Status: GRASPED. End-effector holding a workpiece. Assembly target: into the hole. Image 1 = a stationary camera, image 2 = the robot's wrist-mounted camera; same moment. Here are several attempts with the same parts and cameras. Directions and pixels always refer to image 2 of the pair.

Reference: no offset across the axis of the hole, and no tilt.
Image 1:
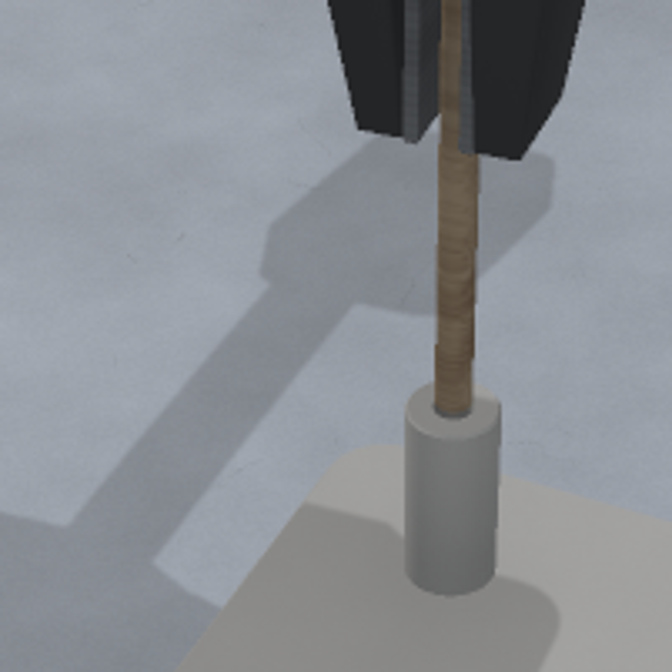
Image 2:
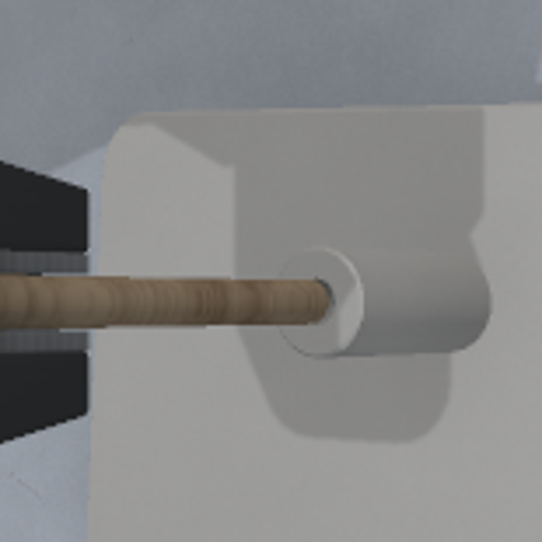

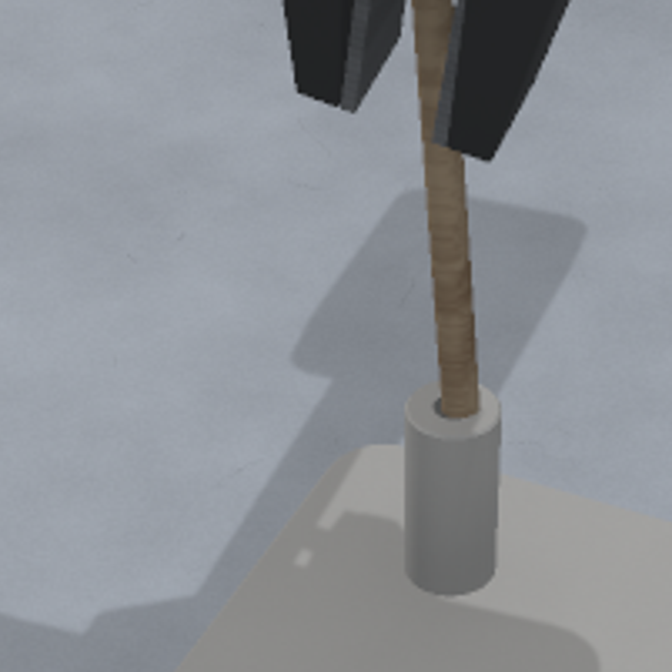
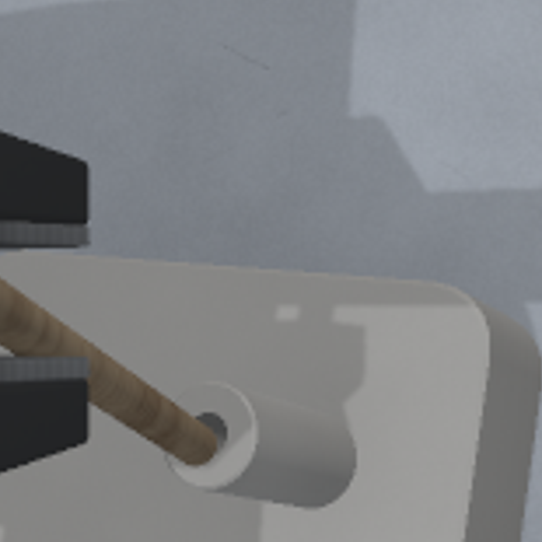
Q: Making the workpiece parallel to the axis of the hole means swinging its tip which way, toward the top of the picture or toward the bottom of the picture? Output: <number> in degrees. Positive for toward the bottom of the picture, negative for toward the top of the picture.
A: -9.1
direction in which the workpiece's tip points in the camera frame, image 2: [0.33, 0.32, 0.89]

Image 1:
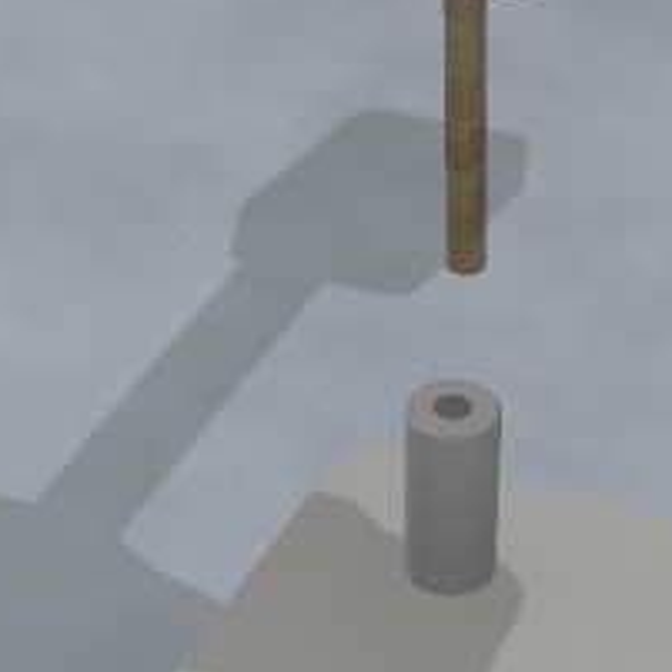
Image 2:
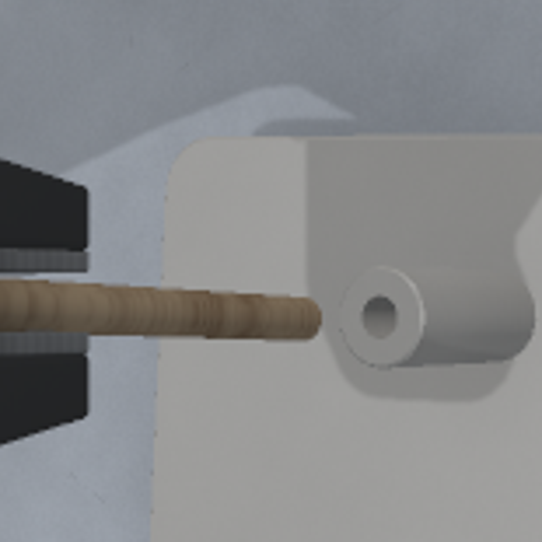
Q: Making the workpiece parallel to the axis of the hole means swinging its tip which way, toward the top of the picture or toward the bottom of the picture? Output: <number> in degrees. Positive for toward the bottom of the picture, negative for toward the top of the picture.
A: -2.0
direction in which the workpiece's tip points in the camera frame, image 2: [0.62, 0.04, 0.78]

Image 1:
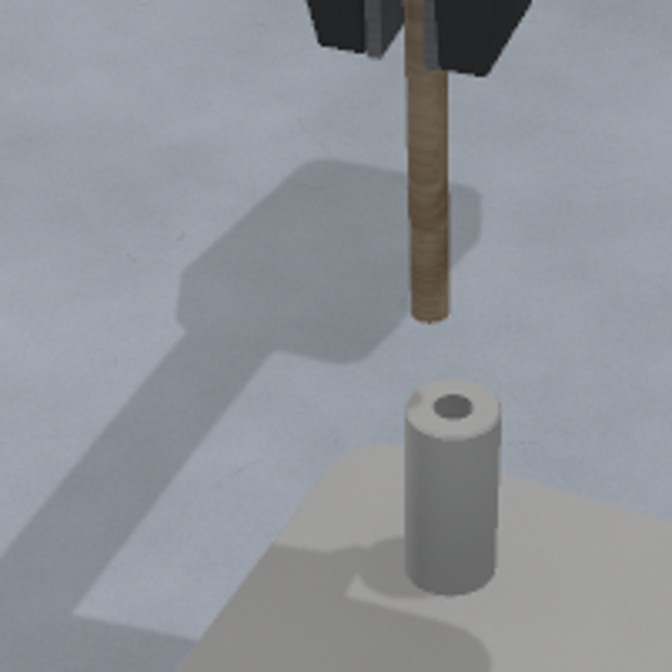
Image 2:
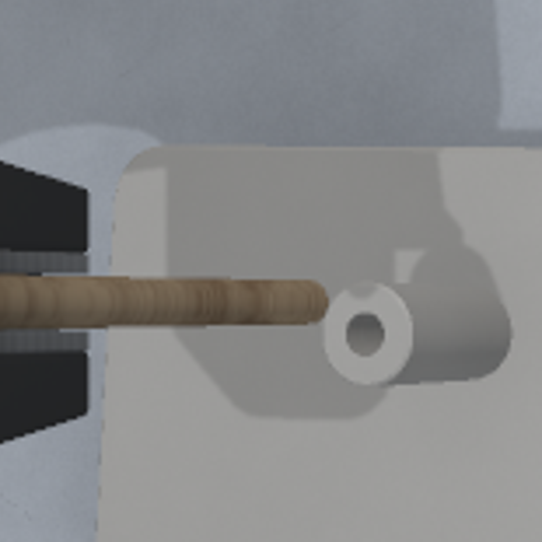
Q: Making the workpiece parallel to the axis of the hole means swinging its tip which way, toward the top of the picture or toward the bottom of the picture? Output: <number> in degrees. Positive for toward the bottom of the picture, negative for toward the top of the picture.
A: 0.5
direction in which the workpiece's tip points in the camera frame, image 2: [0.64, 0.00, 0.77]

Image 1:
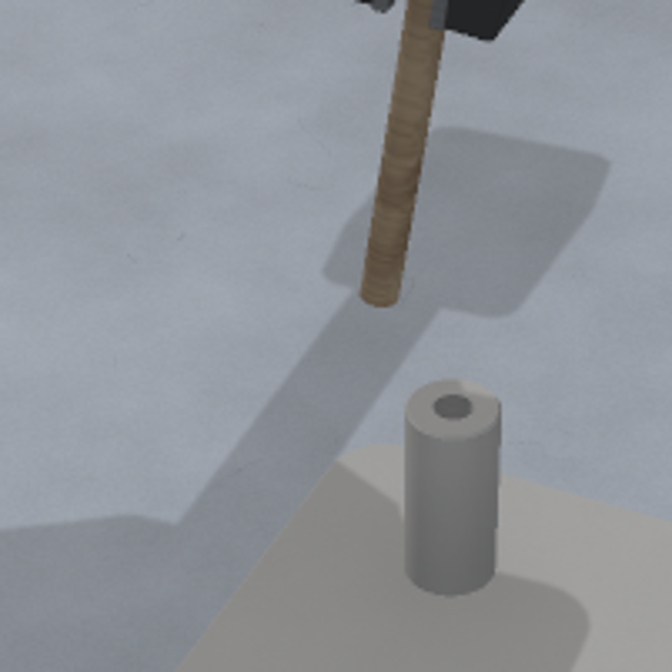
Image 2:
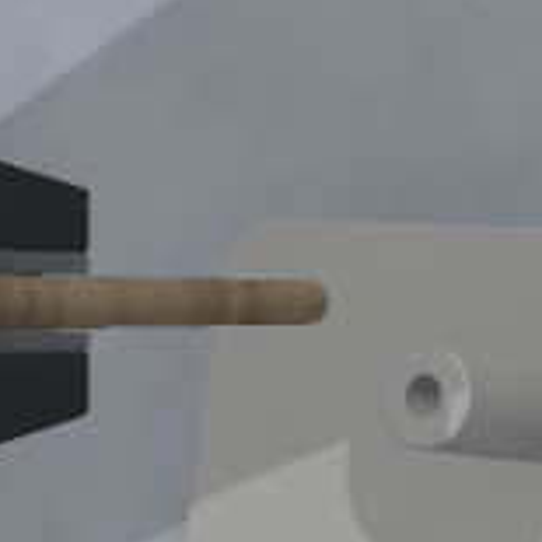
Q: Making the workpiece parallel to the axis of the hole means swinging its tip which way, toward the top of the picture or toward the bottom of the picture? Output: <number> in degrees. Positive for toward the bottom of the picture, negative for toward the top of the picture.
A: 7.1
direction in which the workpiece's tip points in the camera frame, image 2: [0.64, 0.00, 0.77]
